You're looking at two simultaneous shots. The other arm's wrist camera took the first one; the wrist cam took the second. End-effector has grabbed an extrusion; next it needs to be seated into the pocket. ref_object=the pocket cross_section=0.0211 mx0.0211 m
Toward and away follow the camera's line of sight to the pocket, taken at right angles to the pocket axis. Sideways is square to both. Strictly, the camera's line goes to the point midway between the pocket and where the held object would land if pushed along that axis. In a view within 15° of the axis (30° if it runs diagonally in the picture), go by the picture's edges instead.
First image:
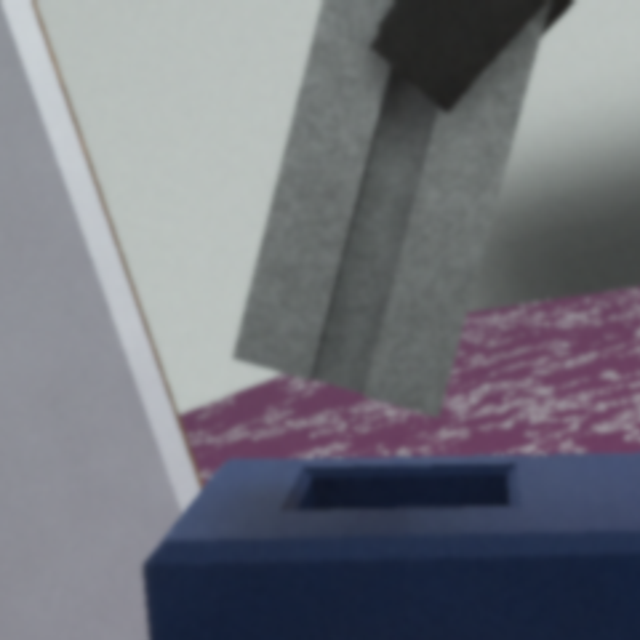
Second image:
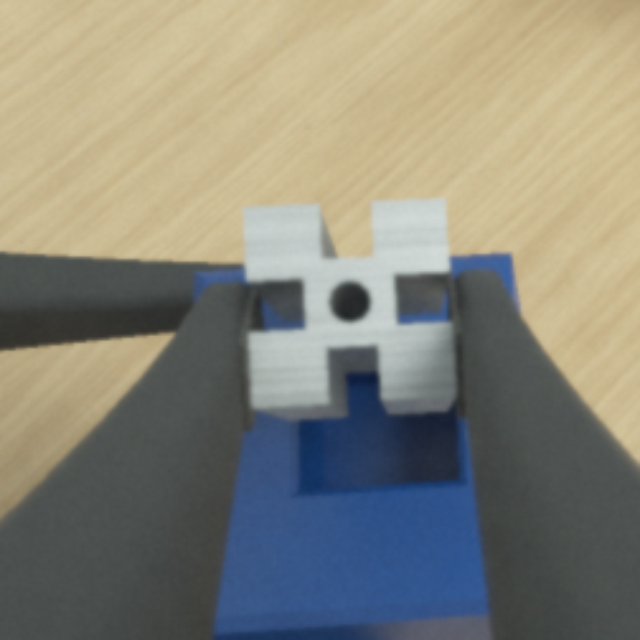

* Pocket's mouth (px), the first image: (406, 485)
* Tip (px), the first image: (341, 385)
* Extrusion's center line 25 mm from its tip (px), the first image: (405, 141)
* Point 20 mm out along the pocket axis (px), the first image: (397, 288)
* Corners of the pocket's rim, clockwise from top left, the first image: (311, 468), (507, 465), (510, 504), (291, 508)
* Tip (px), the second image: (364, 337)
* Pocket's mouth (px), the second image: (376, 407)
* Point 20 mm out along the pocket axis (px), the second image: (352, 354)
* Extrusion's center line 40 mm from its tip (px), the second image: (352, 308)
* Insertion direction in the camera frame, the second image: [0.00, 0.37, 0.93]
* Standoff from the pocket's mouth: 1.03 cm
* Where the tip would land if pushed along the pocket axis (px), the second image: (376, 365)
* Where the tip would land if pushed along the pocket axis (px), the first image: (347, 486)
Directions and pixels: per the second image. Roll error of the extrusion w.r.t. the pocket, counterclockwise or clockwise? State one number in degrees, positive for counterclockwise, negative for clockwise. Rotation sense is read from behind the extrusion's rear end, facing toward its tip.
1
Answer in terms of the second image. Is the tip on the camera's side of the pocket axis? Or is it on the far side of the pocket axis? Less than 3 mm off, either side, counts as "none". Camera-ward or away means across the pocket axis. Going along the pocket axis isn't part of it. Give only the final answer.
Far side
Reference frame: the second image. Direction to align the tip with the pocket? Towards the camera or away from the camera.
Towards
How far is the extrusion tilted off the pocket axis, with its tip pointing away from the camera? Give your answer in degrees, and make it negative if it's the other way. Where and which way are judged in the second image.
18
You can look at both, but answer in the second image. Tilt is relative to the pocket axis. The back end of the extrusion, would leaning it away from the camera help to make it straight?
Yes
